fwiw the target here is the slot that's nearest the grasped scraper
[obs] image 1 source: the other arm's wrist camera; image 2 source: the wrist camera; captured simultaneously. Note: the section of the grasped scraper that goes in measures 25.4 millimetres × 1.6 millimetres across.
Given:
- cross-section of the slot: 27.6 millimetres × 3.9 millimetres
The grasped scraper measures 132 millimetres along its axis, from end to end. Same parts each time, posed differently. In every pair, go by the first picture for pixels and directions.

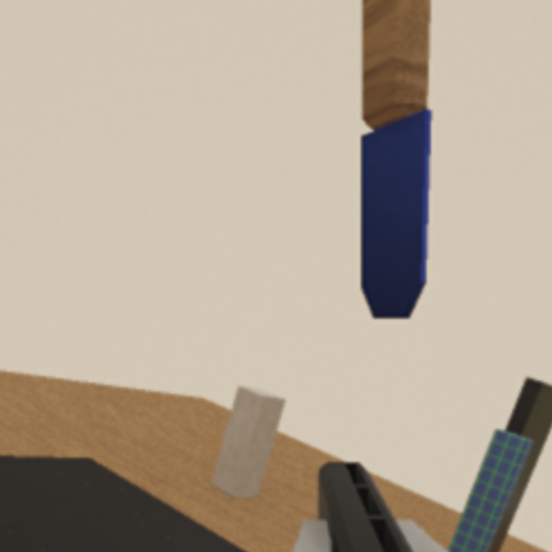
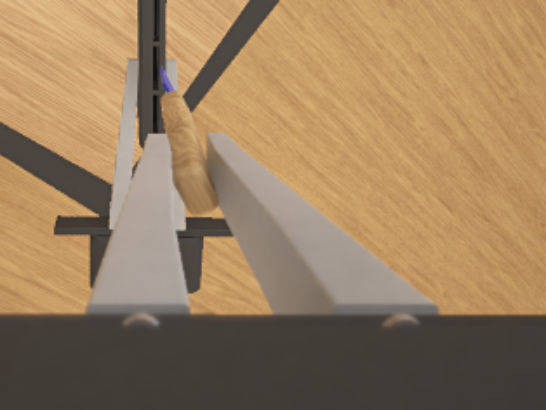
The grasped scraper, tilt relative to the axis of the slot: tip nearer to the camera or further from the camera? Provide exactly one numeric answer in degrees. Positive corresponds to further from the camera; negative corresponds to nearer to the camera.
0

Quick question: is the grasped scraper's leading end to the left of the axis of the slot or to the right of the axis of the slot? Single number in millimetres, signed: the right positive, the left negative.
4.0

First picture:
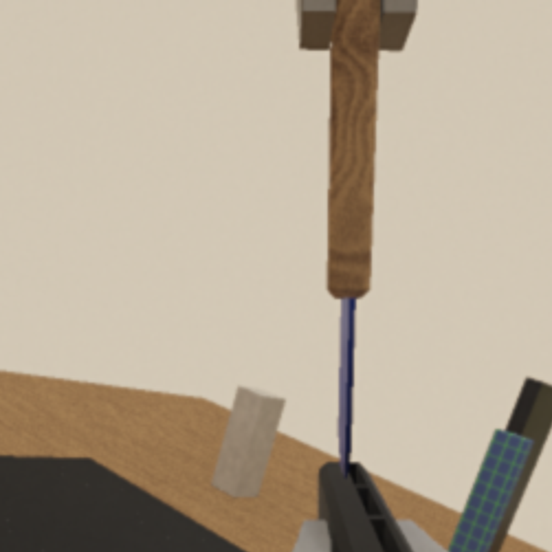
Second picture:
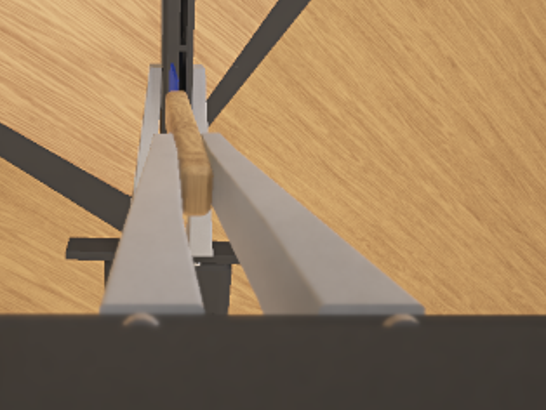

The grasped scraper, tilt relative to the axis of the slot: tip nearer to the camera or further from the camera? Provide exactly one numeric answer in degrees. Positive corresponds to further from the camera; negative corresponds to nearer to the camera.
0

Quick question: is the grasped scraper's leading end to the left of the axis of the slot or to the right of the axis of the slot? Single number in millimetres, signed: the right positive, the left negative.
-6.9

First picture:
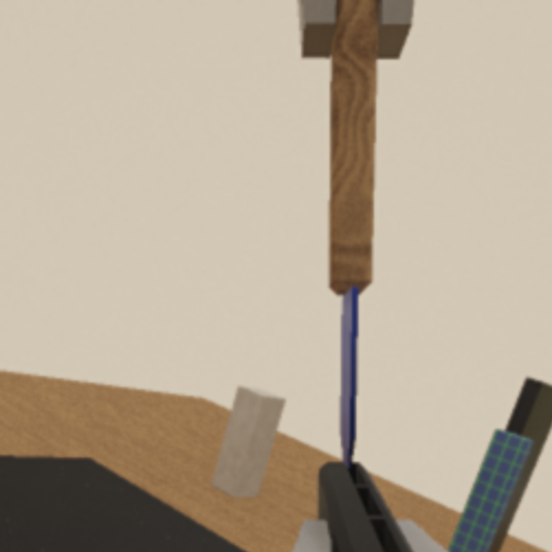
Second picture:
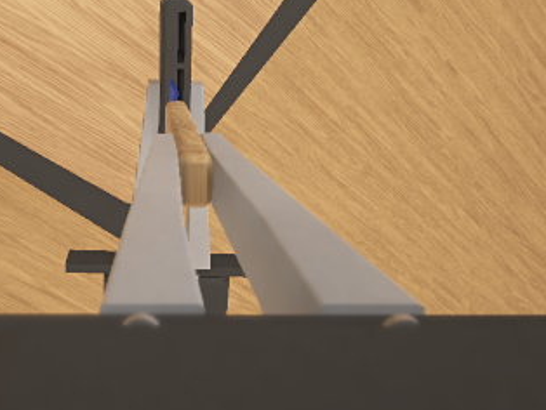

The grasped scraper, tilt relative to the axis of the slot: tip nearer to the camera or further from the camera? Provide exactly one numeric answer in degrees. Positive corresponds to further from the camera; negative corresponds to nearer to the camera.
-5

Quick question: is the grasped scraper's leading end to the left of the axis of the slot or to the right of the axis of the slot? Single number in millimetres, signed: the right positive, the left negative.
-6.0

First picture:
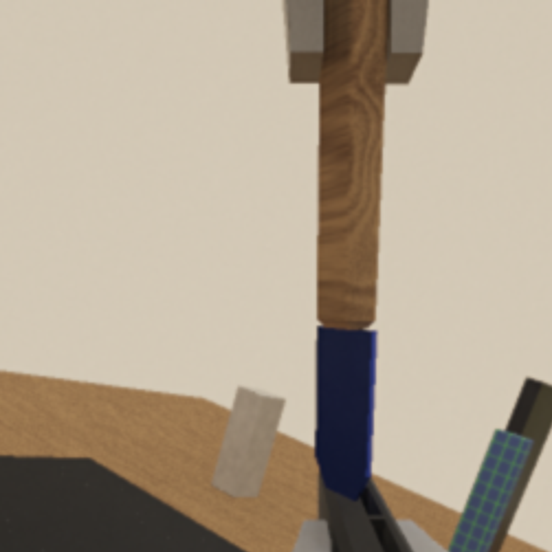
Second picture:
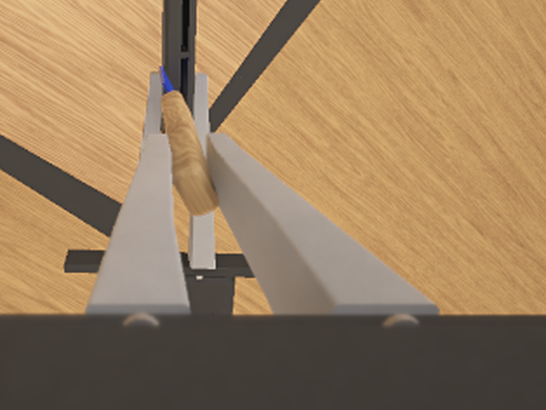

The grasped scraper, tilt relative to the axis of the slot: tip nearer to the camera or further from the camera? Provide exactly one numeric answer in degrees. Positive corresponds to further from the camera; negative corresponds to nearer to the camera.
2

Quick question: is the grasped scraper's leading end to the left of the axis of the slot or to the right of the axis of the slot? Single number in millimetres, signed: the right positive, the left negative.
-7.5

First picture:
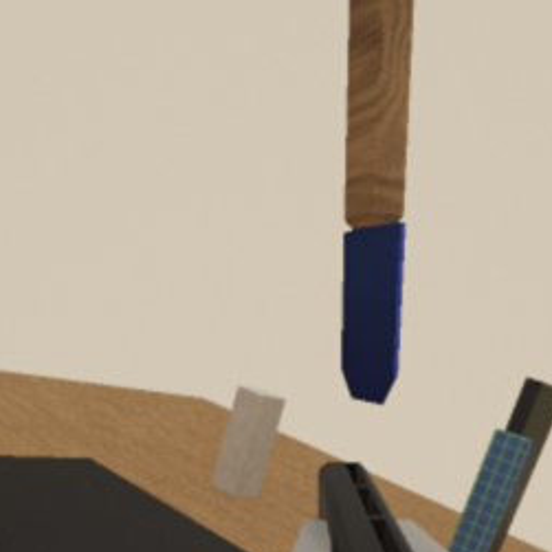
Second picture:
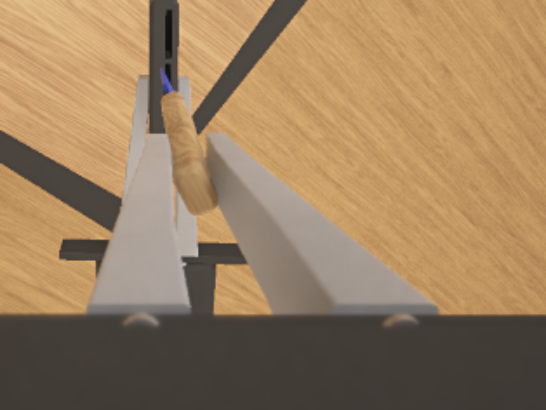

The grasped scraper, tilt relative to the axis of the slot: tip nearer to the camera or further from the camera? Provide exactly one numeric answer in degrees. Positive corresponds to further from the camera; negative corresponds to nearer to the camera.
0

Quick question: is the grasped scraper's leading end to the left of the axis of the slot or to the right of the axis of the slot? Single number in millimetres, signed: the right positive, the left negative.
-1.4
